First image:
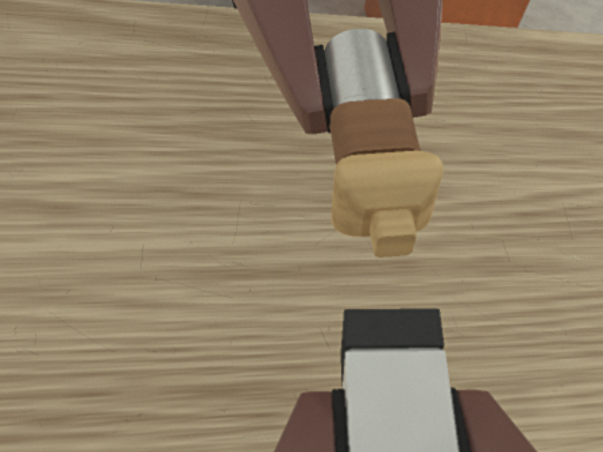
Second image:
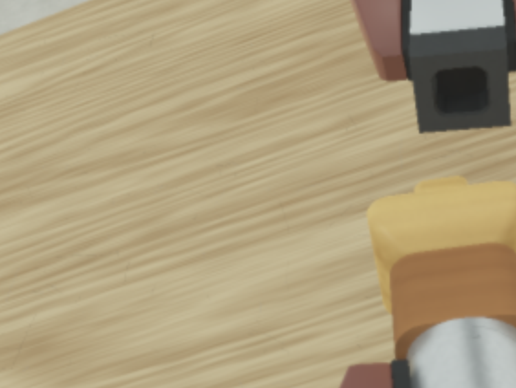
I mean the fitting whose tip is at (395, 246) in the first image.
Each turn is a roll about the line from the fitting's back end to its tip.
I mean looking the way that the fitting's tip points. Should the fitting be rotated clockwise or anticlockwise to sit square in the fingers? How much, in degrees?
Clockwise, 8°
